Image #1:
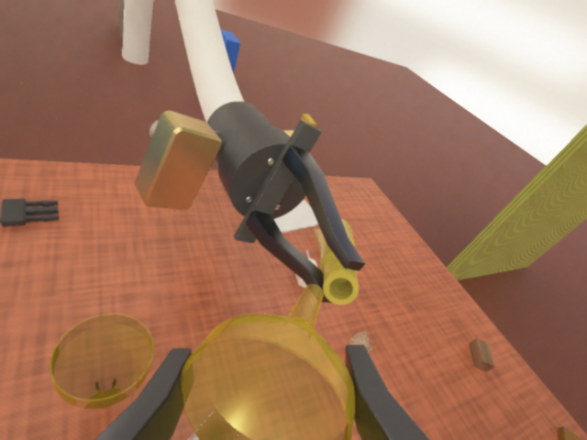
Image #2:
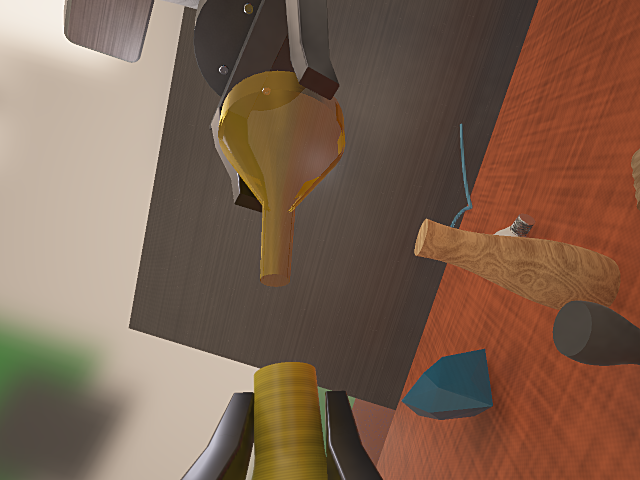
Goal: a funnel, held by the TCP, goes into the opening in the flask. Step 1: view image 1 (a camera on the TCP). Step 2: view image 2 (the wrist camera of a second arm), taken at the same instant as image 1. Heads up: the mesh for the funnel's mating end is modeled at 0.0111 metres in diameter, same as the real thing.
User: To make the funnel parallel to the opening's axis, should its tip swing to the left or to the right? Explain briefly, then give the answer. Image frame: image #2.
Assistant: Tip at (275,280)
50 mm back along its center line: (281,158)
If it were straight, that would be at (269,171)
The difference has a component of 13.2 px to the right
At about 2.66 px/mm, that's 13.2 / 2.66 = 5.0 mm
Its tail end leans asin(5.0 / 50) = 6° that way, so its tip points to the left
Answer: right
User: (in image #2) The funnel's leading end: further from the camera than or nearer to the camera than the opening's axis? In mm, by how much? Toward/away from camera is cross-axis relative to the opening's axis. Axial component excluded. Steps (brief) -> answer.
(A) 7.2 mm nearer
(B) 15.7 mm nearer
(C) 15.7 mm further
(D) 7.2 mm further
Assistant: Image #2: tip at (275,280), opening at (284,373)
Image #1: tip at (313,293), opening at (340,288)
Let g be the gap along the axis, d the offset away from image #2's camera, and s the offset to the right in image #2
s ≈ -1.3 mm
In image #2 it looks 26.4 mm out along the axis: 0.95 g - 0.32 d = 26.4
In image #1 it looks -12.3 mm across the axis (right is positive): 0.83 d - 0.56 s = -12.3
Solving: g = 22.5 mm, d = -15.7 mm
Answer: B
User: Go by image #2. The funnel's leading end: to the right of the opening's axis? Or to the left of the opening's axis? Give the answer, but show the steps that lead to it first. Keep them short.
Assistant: Tip at (275,280), opening at (284,373)
Gap along the axis ≈ 22.6 mm
Pushed straight in, it lands at (278,353)
Its miss has a component of 4.8 px to the left
Scale that way ≈ 3.62 px/mm
Offset = 4.8 / 3.62 = 1.3 mm
Answer: left
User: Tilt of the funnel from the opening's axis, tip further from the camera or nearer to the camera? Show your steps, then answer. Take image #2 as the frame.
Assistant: Tip at (275,280)
50 mm back along its center line: (281,158)
If it were straight, that would be at (269,171)
The difference has a component of 13.6 px nearer to the camera
At about 2.09 px/mm, that's 13.6 / 2.09 = 6.5 mm
Its tail end leans asin(6.5 / 50) = 7° that way, so its tip points further from the camera
Answer: further
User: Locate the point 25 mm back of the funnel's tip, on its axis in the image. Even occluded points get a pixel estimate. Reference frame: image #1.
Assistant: (299,324)
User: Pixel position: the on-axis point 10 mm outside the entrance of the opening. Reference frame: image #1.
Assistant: (341,298)
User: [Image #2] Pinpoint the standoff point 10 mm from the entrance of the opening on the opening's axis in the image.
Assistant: (282,341)
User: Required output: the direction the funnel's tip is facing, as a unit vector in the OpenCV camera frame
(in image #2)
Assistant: [0.01, 0.85, -0.52]
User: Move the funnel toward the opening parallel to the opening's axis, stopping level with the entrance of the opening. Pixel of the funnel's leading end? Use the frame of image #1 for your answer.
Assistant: (315,272)
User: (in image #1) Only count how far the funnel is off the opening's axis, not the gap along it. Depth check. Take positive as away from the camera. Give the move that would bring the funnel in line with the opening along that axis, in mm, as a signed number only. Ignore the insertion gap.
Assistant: +8.8
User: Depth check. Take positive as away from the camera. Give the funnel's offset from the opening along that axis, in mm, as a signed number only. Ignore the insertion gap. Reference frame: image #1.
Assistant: -8.8
